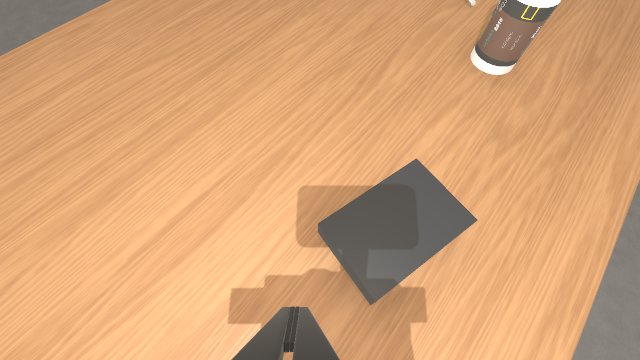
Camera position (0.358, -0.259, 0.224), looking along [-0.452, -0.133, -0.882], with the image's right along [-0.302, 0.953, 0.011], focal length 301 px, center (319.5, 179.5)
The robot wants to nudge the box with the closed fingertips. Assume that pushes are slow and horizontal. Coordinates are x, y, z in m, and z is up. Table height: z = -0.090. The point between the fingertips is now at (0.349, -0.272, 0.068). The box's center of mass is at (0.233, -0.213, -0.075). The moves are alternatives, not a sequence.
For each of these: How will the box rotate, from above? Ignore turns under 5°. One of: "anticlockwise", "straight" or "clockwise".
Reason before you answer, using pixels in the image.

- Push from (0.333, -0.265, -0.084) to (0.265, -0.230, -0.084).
Center of mass: (395, 226)
Path: (317, 309) to (371, 252)
The line of the push goes through the center of mass.
That leaves almost no lever to turn it.
Answer: straight

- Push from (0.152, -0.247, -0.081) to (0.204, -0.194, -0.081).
Center of mass: (395, 226)
Path: (378, 158) to (415, 208)
Looking along the push, its line passes 0.034 m left of the center of mass.
Pushing on the left turns it clockwise.
Answer: clockwise

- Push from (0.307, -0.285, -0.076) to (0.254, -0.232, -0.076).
Center of mass: (395, 226)
Path: (306, 274) to (372, 239)
Looking along the push, its line passes 0.001 m right of the center of mass.
That leaves almost no lever to turn it.
Answer: straight
